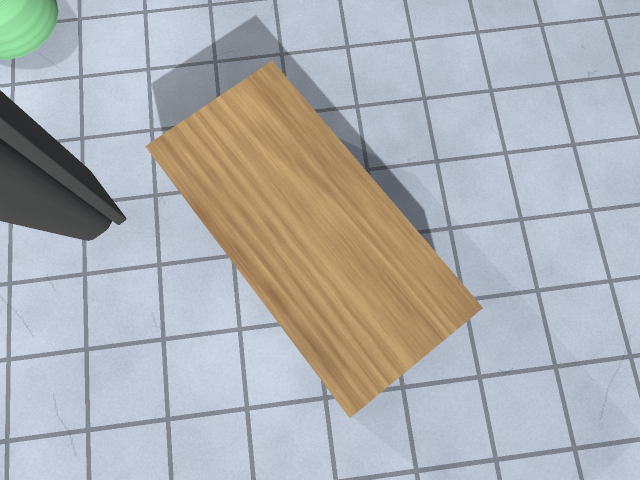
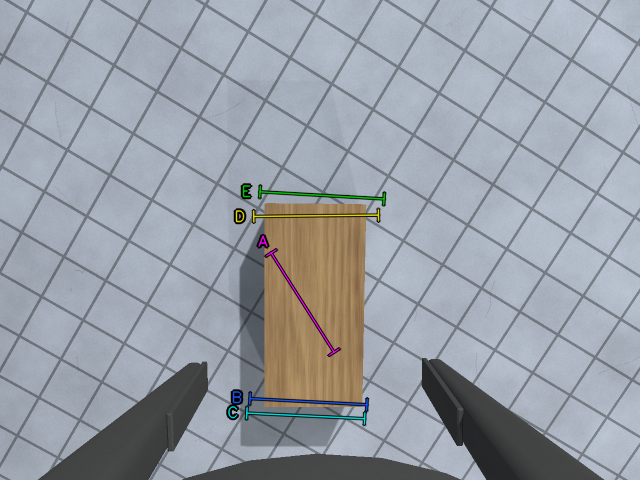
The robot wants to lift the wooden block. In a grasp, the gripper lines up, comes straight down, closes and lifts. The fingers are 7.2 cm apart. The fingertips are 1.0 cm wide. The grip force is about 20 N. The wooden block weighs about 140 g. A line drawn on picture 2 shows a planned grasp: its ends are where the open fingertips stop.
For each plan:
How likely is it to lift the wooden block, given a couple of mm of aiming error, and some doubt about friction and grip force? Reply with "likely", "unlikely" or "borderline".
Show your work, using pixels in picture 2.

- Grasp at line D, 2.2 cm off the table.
Open fingertips: [253, 216] and [378, 215]
Way in: clear.
The fingers overlap it by 1.4 cm from their tips.
Width at the pads: 5.5 cm
Once gripped, the pads press on it head-on.
Weight: about 140 g
Center of mass: [314, 300], 5.0 cm horizontally from the middle of where it's gripped
The pads can hold that.
Answer: likely
